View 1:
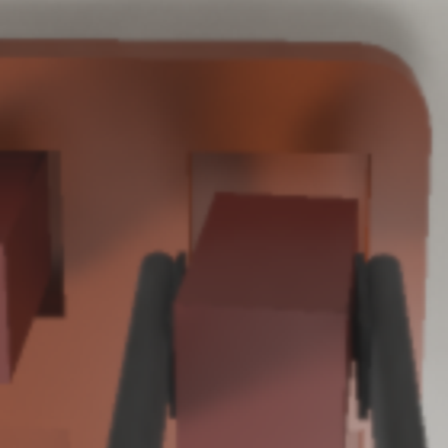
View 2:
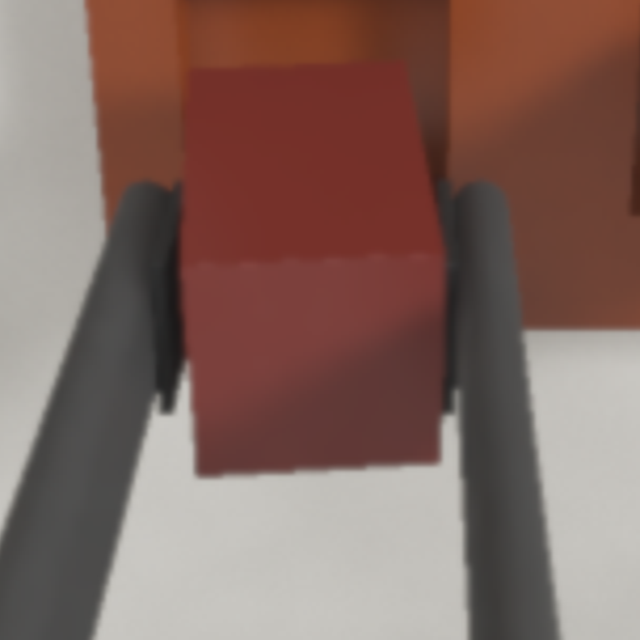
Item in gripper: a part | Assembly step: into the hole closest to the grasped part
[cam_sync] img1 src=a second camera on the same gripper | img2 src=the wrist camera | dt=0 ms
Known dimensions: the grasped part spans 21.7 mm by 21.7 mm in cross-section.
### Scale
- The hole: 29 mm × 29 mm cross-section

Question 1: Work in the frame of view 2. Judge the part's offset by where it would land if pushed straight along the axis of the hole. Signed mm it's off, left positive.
1.0 mm

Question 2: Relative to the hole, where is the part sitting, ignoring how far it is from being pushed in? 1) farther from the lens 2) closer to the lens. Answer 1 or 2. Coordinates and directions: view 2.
1

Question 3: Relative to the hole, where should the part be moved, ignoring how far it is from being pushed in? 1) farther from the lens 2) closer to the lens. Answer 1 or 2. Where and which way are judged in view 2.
2

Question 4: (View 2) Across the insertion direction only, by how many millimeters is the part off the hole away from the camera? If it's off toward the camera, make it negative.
+1.3 mm

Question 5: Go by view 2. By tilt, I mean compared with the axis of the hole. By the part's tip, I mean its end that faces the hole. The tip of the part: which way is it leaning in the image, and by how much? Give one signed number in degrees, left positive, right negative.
5.2°

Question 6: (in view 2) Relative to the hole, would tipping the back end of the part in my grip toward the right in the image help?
No

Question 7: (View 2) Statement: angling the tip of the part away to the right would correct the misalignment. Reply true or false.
true
